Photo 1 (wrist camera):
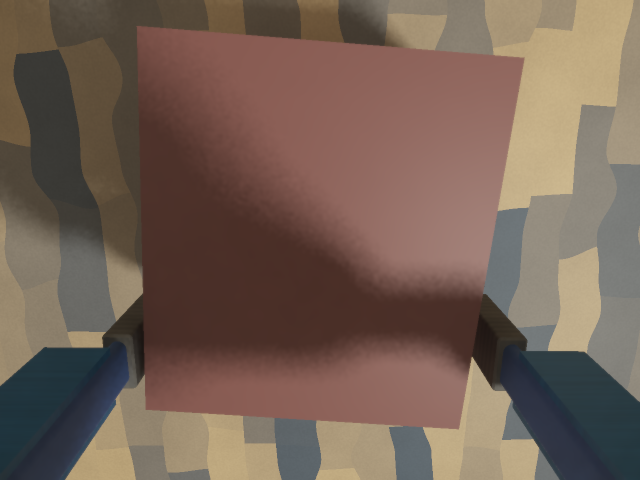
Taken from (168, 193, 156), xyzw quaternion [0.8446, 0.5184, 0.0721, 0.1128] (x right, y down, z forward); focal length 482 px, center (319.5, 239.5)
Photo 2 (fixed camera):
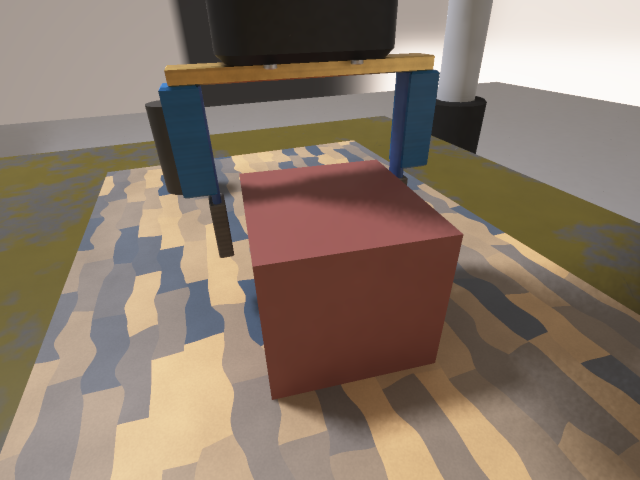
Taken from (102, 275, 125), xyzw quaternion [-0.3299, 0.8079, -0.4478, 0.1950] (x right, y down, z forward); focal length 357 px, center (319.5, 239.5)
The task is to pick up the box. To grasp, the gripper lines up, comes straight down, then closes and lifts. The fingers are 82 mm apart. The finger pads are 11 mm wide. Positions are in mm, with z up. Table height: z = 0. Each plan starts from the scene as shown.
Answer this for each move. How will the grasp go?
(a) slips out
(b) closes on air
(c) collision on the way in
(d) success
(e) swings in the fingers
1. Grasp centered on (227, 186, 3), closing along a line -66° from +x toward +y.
a
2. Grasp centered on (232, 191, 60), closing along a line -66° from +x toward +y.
a
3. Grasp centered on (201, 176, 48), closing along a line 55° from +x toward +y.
d
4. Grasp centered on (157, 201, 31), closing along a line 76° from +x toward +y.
a
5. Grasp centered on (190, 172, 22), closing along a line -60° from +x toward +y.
c
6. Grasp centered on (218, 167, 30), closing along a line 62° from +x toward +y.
d
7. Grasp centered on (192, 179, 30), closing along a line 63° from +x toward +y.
d
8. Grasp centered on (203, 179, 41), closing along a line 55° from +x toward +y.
d
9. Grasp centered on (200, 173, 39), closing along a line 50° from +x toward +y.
d
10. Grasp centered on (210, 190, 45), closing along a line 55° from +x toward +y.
c
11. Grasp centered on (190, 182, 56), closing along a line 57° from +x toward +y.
d
